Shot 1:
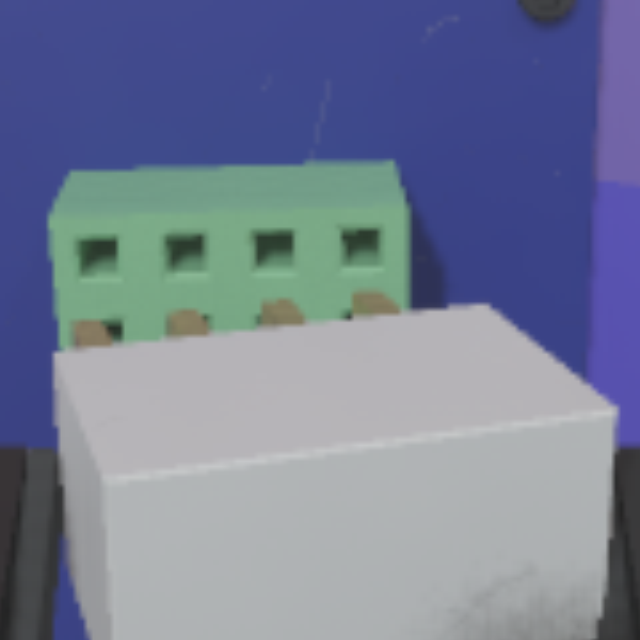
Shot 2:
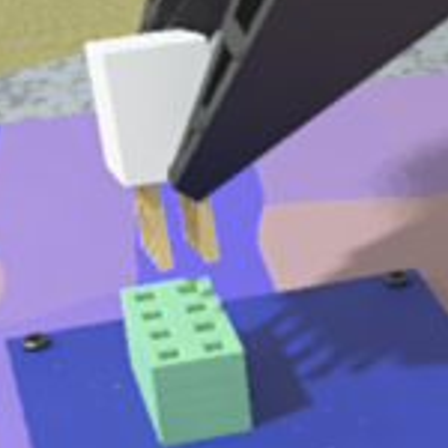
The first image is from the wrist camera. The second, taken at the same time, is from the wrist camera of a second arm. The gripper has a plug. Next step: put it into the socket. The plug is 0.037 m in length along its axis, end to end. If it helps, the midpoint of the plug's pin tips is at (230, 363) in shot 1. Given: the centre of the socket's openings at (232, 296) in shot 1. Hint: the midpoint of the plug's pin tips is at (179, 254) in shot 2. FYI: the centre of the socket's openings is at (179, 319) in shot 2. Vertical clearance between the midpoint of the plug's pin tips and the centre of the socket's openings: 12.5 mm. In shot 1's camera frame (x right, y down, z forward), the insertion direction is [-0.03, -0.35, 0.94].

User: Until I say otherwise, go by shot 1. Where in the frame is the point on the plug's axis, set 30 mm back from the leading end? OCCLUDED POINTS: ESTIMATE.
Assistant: (339, 519)
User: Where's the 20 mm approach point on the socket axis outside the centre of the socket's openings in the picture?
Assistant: (226, 381)
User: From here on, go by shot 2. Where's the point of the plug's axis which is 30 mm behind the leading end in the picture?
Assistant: (149, 81)
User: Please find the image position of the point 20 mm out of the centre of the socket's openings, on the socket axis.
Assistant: (166, 216)
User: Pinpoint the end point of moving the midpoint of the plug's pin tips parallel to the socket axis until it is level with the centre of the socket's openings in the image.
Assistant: (188, 317)
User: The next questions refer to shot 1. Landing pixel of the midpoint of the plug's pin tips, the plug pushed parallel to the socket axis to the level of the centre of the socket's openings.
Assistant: (234, 312)
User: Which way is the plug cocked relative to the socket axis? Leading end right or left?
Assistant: left
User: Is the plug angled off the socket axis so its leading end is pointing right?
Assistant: no
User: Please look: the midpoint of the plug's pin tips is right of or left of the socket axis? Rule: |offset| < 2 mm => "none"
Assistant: none
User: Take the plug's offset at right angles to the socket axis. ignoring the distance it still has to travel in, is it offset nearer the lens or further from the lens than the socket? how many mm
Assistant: further from the lens, 1.5 mm
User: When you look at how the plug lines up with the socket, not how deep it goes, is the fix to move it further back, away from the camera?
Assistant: No
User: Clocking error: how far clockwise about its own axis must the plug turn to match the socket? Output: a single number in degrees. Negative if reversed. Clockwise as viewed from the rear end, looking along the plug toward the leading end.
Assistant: -1
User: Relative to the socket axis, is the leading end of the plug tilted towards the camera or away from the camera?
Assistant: away
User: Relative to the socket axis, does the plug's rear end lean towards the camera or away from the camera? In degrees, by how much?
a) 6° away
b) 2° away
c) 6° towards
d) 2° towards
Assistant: d
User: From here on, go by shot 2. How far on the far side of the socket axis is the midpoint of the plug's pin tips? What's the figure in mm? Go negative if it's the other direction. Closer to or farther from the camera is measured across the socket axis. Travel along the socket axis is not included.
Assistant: 0.3
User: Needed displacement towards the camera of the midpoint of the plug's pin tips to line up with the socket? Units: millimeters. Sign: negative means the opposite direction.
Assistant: 0.3
